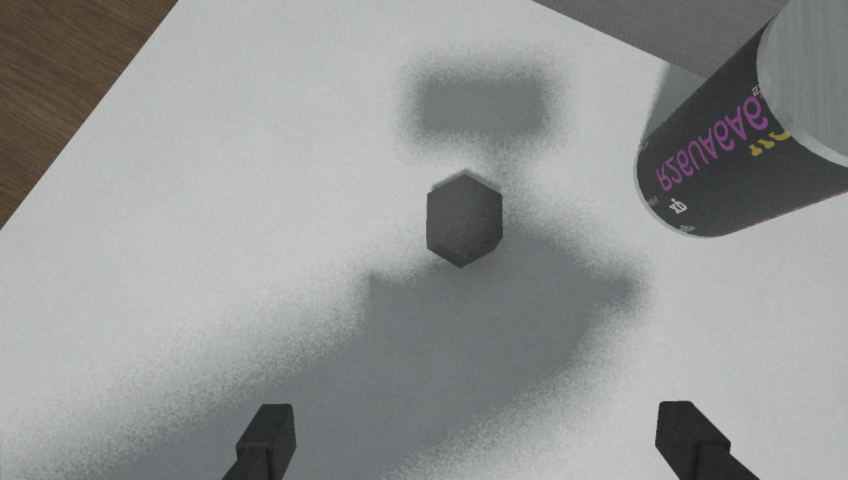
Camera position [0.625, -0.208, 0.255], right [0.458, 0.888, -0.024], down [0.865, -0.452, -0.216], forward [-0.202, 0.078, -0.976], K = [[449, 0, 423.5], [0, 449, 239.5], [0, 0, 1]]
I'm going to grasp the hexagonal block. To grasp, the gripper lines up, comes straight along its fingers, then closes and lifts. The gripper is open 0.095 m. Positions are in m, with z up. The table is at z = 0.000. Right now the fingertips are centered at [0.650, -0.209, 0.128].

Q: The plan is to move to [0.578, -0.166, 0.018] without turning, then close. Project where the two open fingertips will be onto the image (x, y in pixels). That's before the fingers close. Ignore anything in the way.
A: [374, 225] and [549, 222]

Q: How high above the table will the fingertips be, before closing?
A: 0.018 m

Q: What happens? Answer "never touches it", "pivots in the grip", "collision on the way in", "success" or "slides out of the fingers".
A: success
